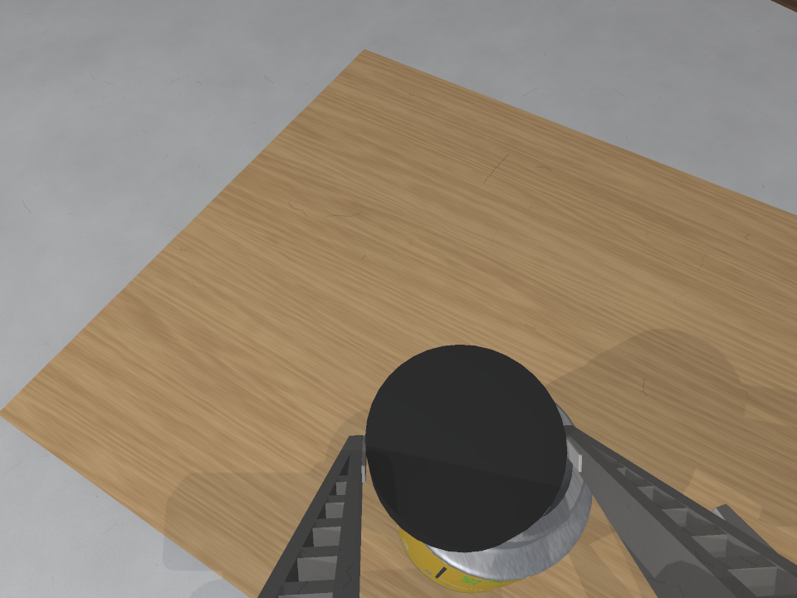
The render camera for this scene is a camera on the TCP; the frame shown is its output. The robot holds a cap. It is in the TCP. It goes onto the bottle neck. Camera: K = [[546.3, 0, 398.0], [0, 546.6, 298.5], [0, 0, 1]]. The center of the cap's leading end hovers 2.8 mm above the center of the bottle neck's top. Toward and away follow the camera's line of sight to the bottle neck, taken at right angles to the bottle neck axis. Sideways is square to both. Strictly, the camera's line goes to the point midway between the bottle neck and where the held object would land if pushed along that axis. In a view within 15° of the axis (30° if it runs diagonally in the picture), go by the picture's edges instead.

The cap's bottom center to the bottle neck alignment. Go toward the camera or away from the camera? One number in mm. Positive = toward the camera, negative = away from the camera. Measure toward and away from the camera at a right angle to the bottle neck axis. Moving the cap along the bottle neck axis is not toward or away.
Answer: -7.6

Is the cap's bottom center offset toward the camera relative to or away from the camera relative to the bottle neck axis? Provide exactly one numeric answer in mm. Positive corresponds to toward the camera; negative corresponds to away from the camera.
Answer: 7.6

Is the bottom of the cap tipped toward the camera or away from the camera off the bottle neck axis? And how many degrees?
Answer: away, 2°

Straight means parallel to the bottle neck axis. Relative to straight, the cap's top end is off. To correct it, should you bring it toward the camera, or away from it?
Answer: away
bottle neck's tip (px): [506, 453]
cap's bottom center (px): [458, 453]
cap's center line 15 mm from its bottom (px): [464, 438]
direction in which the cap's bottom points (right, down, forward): [0.00, 0.49, 0.87]
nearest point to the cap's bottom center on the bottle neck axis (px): [507, 451]
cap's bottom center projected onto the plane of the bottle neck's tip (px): [457, 456]
